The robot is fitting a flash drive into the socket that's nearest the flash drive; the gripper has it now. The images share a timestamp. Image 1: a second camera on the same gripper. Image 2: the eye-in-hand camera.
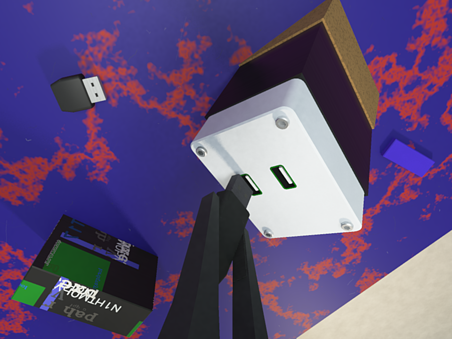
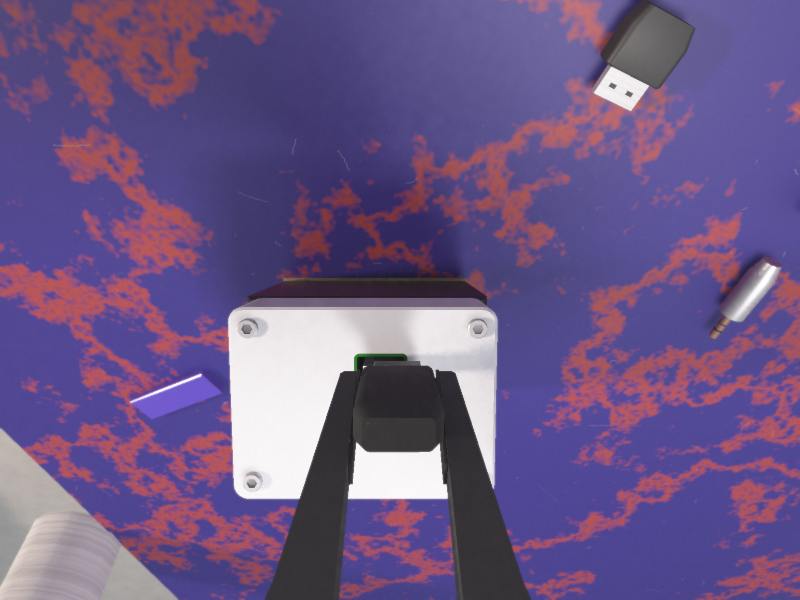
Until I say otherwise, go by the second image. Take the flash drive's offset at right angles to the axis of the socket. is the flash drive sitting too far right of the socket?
yes
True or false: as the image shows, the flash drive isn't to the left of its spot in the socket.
True
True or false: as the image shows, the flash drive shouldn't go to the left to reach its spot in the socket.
False
